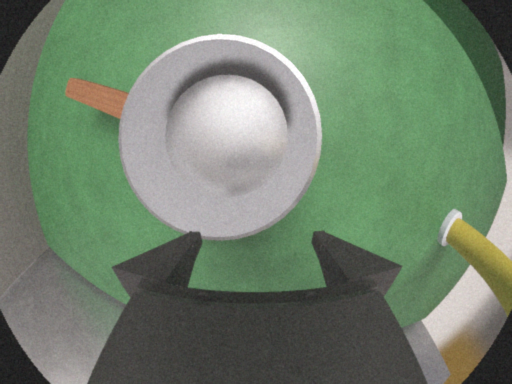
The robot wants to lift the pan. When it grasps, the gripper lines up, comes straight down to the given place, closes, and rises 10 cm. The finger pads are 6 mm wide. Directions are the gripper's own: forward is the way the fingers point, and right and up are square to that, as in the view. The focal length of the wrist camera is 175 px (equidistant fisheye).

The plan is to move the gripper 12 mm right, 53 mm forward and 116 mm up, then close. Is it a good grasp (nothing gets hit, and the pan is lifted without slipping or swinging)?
No.

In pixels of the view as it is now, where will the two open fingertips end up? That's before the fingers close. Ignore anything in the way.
(228, 62) and (312, 65)

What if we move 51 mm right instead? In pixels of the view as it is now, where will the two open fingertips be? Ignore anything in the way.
(287, 238) and (378, 230)

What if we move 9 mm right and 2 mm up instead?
(215, 235) and (325, 233)

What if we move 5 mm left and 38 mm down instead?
(204, 279) and (296, 280)

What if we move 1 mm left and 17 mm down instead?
(204, 258) and (306, 258)

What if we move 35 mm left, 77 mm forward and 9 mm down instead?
(192, 201) and (255, 201)

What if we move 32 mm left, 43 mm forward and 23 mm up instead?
(176, 181) and (258, 179)

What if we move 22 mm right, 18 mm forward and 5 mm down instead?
(241, 229) and (332, 226)

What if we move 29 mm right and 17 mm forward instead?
(251, 224) and (343, 221)
